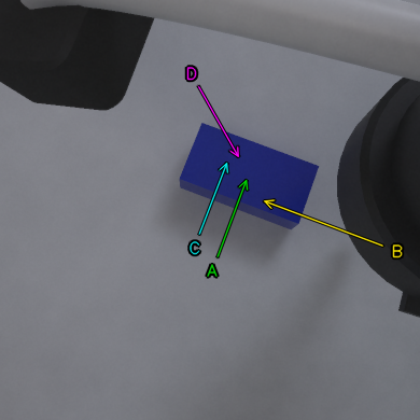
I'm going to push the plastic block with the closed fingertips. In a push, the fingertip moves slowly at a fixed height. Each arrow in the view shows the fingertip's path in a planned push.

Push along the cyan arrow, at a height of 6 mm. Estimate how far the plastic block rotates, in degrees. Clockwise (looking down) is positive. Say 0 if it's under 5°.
41

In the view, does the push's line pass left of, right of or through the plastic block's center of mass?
Left of it

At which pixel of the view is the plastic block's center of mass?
[247, 177]

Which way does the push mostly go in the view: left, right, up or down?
up

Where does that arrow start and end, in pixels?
From [199, 234] to [226, 163]
